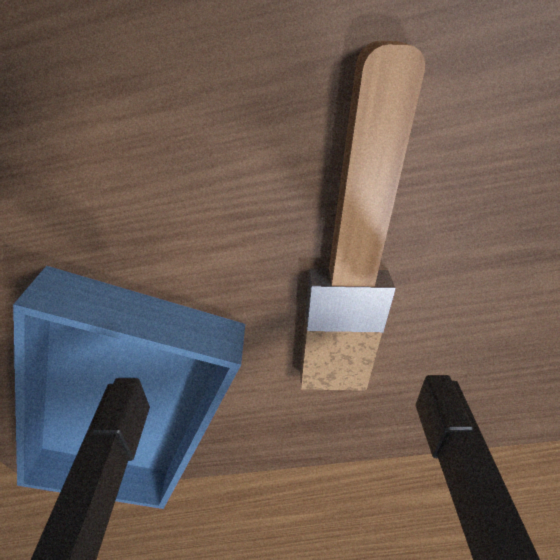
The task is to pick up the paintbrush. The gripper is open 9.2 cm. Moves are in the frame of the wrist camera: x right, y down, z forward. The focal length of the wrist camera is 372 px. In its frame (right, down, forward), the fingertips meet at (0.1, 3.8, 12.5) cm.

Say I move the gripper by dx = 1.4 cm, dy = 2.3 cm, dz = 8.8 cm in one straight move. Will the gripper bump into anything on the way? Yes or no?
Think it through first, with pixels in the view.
Path of the gripper's tip: (282, 391) to (305, 385)
Height above the table: 5.8 cm to 0.2 cm
After 6.5 cm, a finger hits the tray at (208, 409).
Answer: Yes
